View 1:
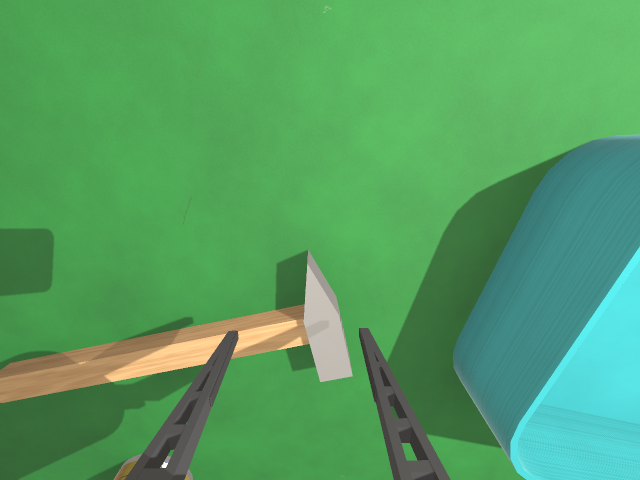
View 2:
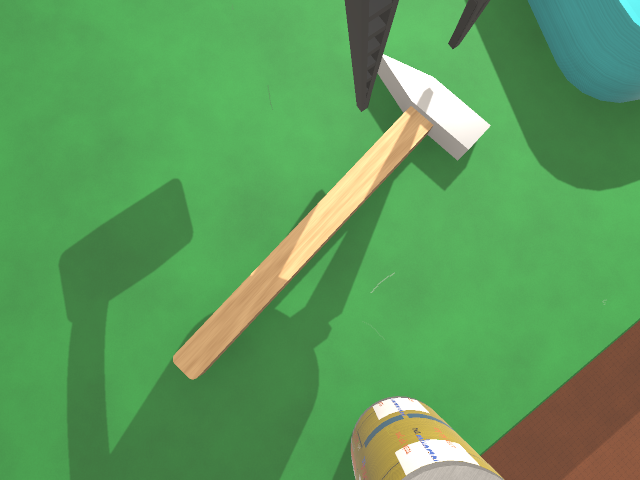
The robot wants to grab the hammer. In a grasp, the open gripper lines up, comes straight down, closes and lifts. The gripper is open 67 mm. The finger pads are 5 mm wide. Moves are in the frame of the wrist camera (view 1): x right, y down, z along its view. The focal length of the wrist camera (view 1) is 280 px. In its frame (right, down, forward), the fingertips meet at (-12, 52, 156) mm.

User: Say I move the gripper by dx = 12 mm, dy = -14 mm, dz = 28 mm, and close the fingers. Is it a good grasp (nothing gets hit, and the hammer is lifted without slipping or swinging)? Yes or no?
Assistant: Yes
